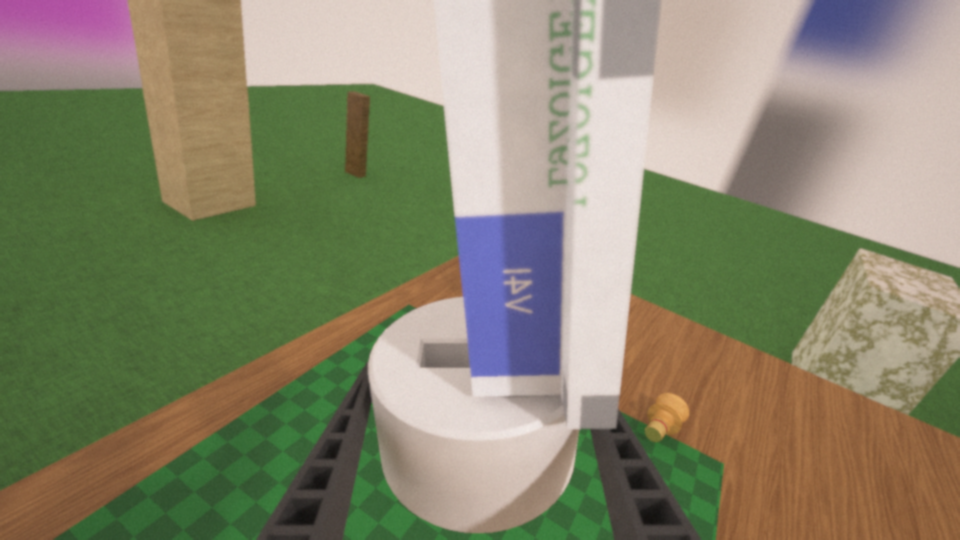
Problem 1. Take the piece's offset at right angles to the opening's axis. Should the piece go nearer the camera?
No
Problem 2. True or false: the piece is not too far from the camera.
True
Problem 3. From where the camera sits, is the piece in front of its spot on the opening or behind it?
in front
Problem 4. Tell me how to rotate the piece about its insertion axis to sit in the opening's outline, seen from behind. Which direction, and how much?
Counterclockwise, 2 degrees
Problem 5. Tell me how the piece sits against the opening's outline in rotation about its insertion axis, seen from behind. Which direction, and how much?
Clockwise, 2 degrees
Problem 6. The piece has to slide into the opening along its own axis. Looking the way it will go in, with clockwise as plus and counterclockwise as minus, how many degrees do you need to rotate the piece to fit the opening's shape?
-2°
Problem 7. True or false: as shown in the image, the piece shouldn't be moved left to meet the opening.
False
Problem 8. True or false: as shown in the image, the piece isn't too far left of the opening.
True
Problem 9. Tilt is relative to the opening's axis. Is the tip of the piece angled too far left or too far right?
Too far right
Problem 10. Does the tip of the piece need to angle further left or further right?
Further left
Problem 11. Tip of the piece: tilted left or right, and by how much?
Right by 4°
